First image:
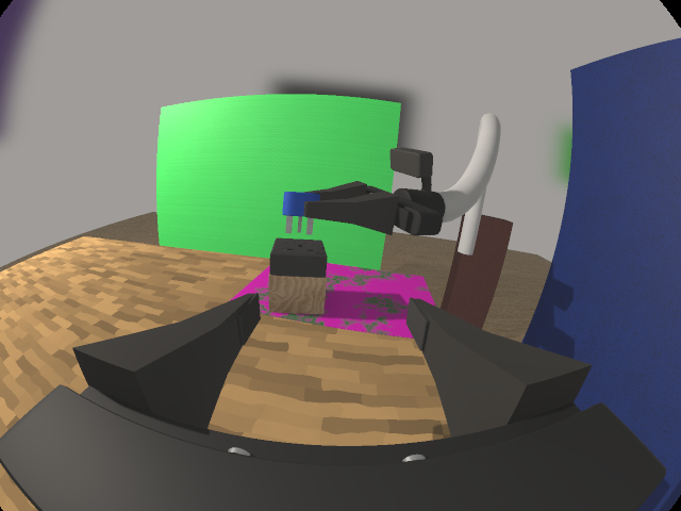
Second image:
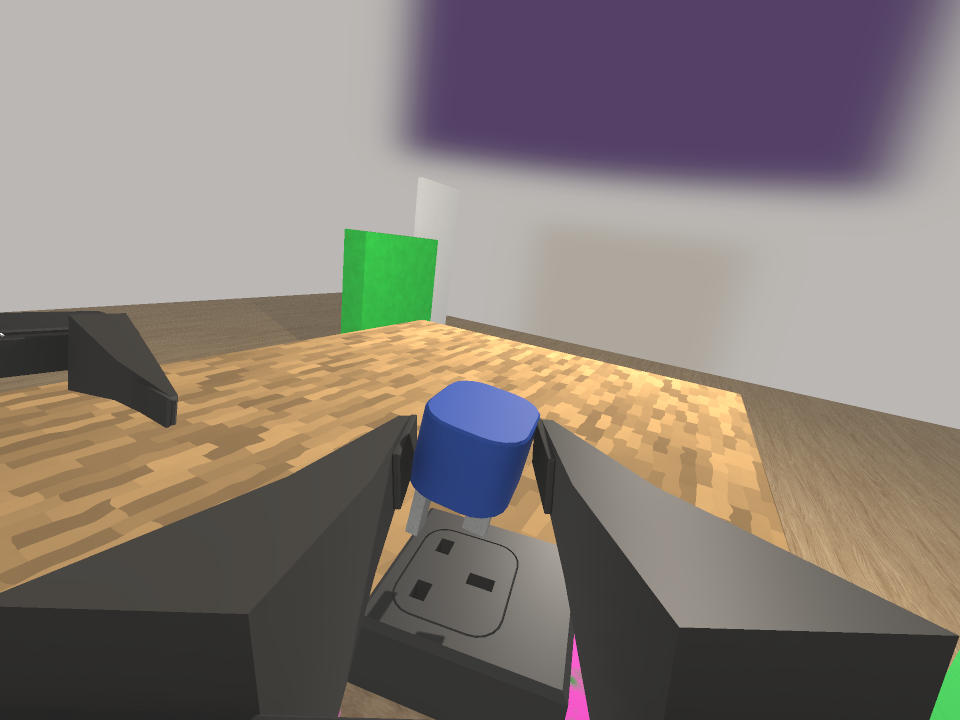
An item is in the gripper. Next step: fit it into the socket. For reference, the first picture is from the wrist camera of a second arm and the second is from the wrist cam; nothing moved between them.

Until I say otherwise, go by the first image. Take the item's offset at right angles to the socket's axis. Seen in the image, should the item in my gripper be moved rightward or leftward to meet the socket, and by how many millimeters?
Rightward, 2.9 mm
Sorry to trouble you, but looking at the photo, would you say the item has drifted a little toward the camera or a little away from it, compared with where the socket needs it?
toward
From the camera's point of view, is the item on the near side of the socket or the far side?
The near side.
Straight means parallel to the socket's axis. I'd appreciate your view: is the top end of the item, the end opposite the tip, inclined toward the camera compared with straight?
No
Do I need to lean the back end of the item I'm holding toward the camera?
Yes.
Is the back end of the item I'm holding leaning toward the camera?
No.
